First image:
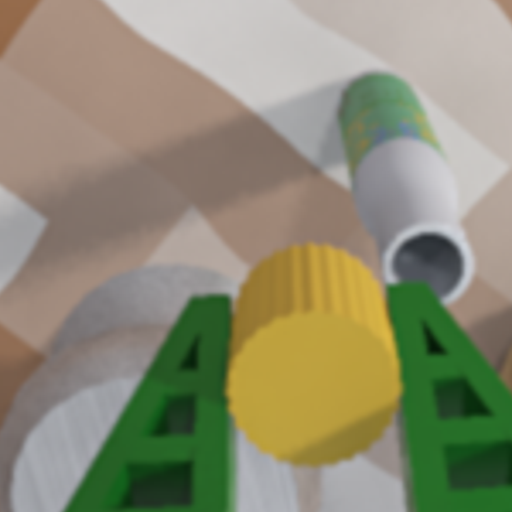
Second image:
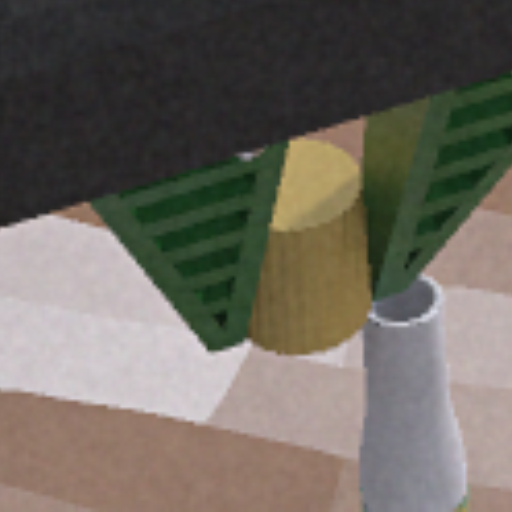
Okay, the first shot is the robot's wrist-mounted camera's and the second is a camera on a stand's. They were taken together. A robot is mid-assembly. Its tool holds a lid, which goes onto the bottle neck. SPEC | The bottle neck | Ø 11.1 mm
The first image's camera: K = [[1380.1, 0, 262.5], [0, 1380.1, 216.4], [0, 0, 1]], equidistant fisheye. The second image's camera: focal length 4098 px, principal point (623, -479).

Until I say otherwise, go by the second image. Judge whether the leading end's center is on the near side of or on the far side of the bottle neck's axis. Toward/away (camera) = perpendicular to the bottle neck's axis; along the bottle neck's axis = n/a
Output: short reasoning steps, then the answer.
The second image: leading end at (302, 308), bottle neck at (401, 298)
The first image: leading end at (309, 315), bottle neck at (427, 267)
Let g be the gap along the axis, d the offset away from the second image's camera, and s the offset to the right in the second image
s ≈ -13.0 mm
In the second image it looks -0.3 mm out along the axis: 0.74 g + 0.67 d + 0.01 s = -0.3
In the first image it looks 1.3 mm out along the axis: 0.35 g - 0.79 d + 0.51 s = 1.3
Solving: g = 6.3 mm, d = -7.2 mm
Answer: Near side
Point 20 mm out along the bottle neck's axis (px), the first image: (447, 330)
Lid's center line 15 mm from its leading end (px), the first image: (312, 367)
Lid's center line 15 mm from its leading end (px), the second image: (295, 220)
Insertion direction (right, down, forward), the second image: [0.02, 0.85, 0.53]
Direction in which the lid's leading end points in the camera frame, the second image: [0.02, 0.85, 0.53]
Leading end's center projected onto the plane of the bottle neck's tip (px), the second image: (305, 344)
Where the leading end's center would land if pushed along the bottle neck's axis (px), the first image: (308, 296)
